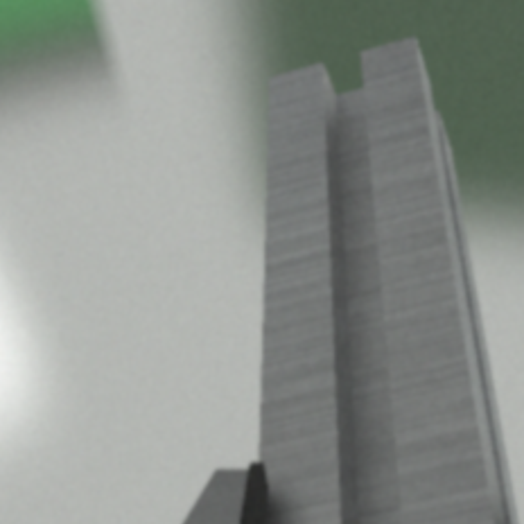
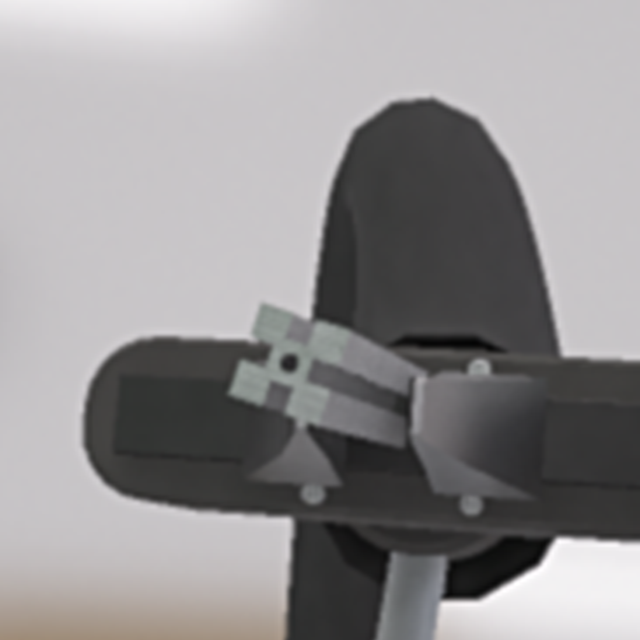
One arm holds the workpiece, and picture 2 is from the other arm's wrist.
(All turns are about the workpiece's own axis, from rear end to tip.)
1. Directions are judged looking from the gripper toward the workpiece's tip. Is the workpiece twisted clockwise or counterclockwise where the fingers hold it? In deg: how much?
Counterclockwise, 15 degrees
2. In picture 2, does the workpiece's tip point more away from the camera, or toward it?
Toward
